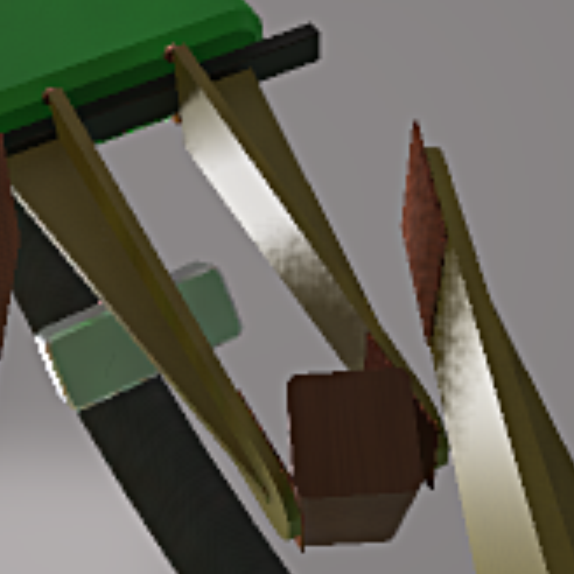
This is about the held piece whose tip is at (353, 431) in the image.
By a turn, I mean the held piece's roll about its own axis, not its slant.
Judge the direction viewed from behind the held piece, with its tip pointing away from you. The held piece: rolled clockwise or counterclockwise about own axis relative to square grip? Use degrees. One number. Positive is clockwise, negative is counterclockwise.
-22
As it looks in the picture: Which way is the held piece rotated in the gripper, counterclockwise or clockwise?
clockwise
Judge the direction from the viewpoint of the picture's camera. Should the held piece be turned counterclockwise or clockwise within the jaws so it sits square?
counterclockwise
